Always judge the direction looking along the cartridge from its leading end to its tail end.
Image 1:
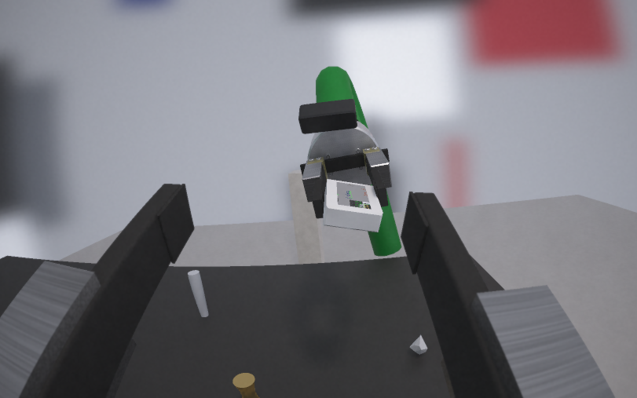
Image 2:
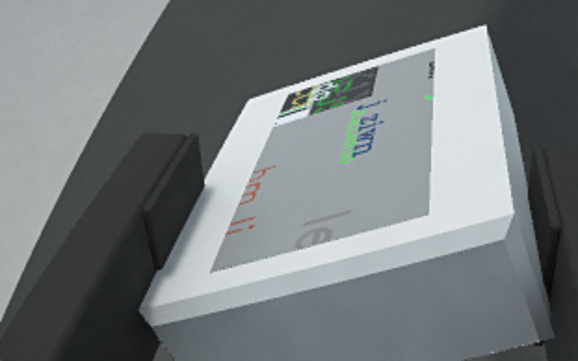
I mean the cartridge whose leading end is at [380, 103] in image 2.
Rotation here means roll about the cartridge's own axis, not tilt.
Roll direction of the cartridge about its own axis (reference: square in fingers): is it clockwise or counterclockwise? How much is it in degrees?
20° clockwise
